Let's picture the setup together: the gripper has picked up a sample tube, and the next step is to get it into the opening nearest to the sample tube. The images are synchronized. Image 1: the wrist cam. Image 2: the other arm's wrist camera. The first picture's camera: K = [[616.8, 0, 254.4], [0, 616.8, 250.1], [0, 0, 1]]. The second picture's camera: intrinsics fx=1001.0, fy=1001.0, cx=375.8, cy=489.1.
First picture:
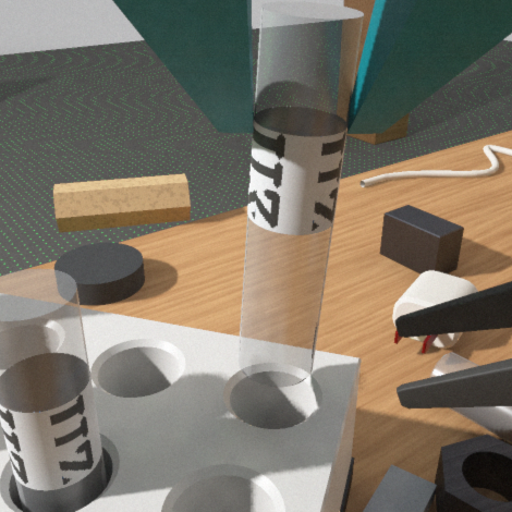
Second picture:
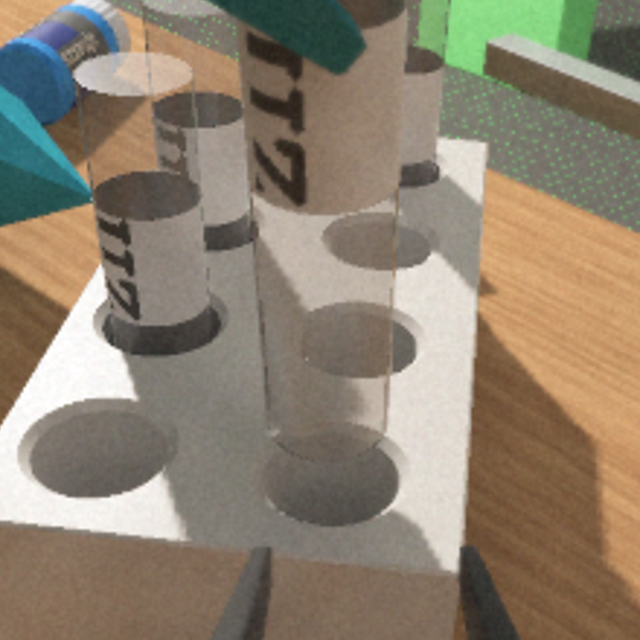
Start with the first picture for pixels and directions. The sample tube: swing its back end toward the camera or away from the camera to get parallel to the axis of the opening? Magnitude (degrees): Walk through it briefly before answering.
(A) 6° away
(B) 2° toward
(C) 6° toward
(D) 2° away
Lower end at (275, 363)
50 mm back along its center line: (292, 198)
If it were straight, that would be at (278, 194)
The difference has a component of 2.9 px toward the camera
At about 1.64 px/mm, that's 2.9 / 1.64 = 1.8 mm
Its back end leans asin(1.8 / 50) = 2° that way, so its lower end points away from the camera
Final answer: D
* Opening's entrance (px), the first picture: (272, 393)
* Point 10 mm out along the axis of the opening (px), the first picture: (273, 365)
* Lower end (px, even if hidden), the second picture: (327, 422)
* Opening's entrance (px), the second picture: (331, 470)
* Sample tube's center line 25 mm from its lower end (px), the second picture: (325, 300)
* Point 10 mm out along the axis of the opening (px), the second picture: (332, 426)
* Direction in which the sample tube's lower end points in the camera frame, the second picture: [-0.02, 0.69, 0.73]
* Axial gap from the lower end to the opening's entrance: 11.3 mm
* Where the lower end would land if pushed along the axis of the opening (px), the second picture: (326, 472)
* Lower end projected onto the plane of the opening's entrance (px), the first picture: (274, 395)
